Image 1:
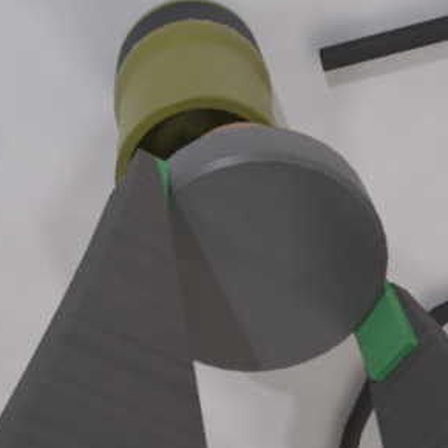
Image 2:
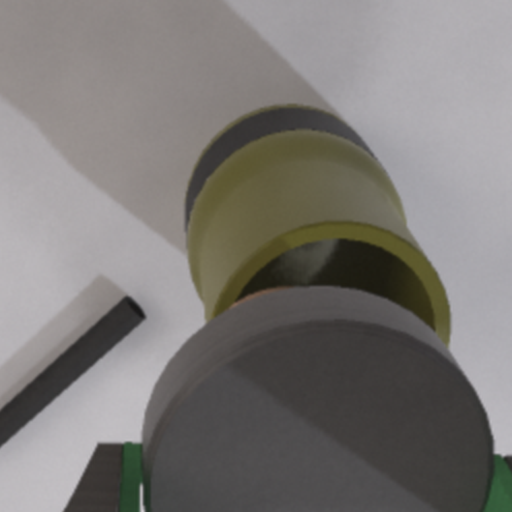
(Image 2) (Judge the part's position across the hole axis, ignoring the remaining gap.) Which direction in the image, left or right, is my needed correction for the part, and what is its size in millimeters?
Right, 7 mm
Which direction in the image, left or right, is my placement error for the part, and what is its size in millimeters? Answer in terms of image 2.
Left, 7 mm
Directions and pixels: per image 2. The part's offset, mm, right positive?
-7 mm
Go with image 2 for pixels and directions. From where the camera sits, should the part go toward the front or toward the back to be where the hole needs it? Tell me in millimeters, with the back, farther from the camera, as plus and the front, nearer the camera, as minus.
-1 mm
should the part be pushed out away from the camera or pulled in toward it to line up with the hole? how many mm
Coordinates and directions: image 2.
pulled in toward the camera, 1 mm
